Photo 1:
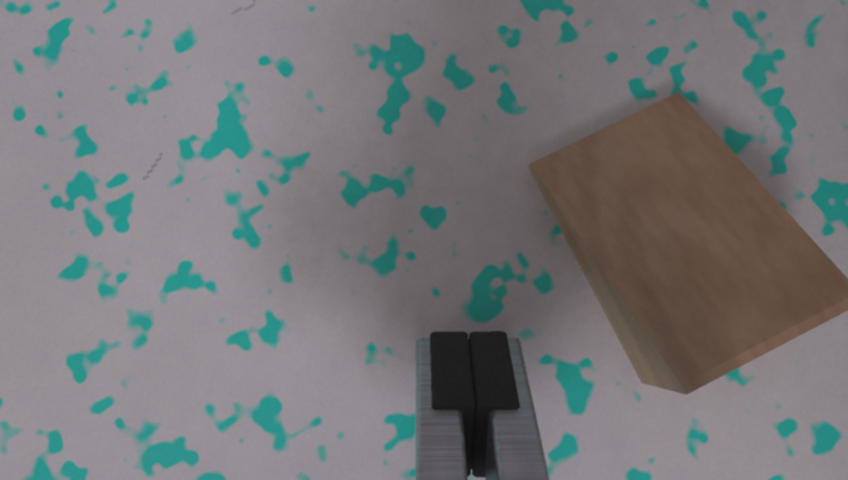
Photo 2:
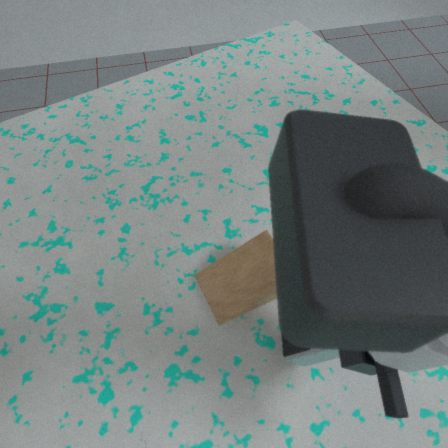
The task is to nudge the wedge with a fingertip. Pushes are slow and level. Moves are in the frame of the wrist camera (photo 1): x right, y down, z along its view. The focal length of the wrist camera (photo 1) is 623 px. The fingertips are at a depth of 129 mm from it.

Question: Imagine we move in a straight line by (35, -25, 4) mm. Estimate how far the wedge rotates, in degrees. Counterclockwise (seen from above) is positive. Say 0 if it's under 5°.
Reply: -26

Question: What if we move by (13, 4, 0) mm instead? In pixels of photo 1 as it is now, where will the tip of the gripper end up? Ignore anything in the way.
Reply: (530, 386)
